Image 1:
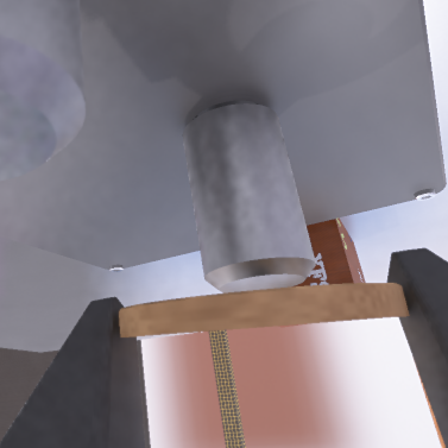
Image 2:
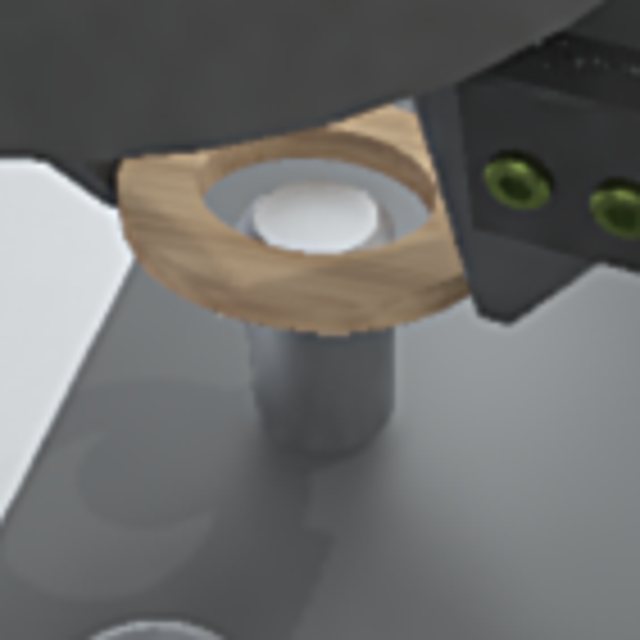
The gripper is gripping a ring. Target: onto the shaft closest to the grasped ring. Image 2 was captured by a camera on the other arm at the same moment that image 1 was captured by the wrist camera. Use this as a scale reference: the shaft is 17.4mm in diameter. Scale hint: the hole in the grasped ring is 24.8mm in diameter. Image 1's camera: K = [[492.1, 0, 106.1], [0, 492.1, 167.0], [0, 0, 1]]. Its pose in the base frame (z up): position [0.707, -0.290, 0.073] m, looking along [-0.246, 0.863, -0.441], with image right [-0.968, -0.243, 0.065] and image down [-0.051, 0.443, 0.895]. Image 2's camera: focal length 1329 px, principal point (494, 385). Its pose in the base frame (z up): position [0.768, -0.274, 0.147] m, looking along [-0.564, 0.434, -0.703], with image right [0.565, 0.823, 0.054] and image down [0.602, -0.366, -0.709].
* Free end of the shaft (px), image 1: (261, 284)
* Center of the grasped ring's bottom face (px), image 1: (250, 299)
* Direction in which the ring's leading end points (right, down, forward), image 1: [-0.07, -0.94, 0.33]
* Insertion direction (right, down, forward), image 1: [-0.07, -0.90, 0.44]
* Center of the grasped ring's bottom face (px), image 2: (316, 218)
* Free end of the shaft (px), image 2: (316, 216)
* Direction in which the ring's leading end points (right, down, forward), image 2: [-0.13, 0.77, 0.63]
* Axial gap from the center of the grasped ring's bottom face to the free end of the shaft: 2.6 mm
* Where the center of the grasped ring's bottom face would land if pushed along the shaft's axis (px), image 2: (317, 237)
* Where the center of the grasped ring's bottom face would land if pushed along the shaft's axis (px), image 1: (247, 282)

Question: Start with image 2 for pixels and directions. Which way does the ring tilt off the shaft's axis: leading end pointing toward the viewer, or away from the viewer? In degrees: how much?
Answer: 4.9 degrees toward

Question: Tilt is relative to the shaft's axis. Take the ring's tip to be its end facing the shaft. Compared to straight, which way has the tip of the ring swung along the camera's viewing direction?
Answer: Toward the camera

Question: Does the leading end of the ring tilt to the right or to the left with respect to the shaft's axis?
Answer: Left

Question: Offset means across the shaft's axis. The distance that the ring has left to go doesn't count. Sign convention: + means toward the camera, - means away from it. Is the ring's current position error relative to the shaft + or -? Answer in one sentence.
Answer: The error is +.

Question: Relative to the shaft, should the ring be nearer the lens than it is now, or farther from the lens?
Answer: Farther

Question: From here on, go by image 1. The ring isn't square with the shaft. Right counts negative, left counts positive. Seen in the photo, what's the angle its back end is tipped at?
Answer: 1.8°

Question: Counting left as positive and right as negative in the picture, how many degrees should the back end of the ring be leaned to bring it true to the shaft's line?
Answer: -1.8°

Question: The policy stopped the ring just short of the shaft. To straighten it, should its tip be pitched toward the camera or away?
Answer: Its tip should be pitched away from the camera.

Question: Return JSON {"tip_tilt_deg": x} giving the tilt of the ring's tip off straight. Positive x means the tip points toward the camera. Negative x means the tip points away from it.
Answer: {"tip_tilt_deg": 6.8}
